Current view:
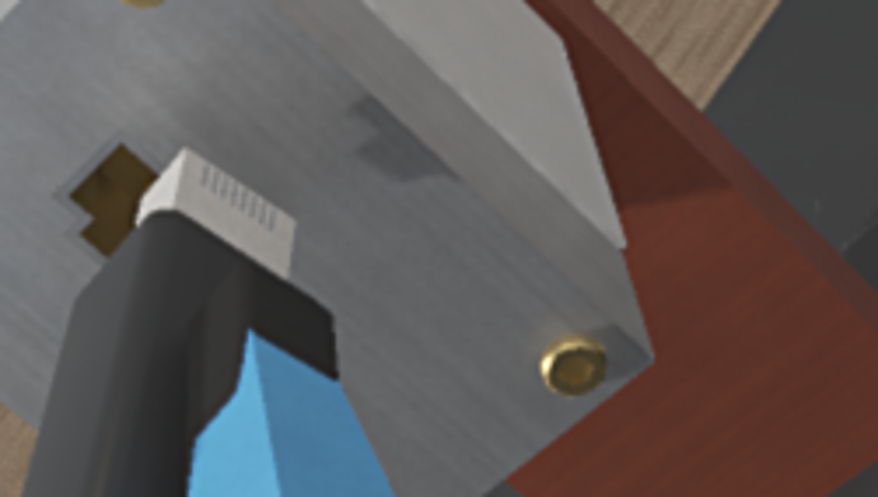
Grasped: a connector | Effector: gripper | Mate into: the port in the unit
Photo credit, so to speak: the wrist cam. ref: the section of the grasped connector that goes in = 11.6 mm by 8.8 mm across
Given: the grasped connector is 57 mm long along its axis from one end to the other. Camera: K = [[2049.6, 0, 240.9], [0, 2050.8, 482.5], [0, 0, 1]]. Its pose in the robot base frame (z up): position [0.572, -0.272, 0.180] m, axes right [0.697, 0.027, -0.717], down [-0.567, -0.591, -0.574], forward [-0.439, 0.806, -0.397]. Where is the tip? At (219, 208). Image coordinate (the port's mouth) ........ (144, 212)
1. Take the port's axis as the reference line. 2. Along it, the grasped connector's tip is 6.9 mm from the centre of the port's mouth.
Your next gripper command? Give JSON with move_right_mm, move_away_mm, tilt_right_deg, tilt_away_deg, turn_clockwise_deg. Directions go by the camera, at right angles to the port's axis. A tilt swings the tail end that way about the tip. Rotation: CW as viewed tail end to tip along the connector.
{"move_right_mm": -6.6, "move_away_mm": 4.5, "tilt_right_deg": 5, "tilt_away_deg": -6, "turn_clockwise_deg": 8}
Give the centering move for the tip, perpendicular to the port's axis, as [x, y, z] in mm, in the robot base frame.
[-7.7, -0.3, 2.1]
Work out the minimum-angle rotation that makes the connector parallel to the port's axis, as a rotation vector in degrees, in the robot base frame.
[0, 0, 8]
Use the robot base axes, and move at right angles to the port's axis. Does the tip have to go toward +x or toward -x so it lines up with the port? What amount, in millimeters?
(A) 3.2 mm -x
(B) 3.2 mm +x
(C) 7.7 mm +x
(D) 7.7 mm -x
D
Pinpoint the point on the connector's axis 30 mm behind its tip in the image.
(177, 426)
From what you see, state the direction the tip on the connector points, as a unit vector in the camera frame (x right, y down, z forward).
[0.10, -0.65, 0.75]
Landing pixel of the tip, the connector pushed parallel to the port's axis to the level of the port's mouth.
(220, 172)
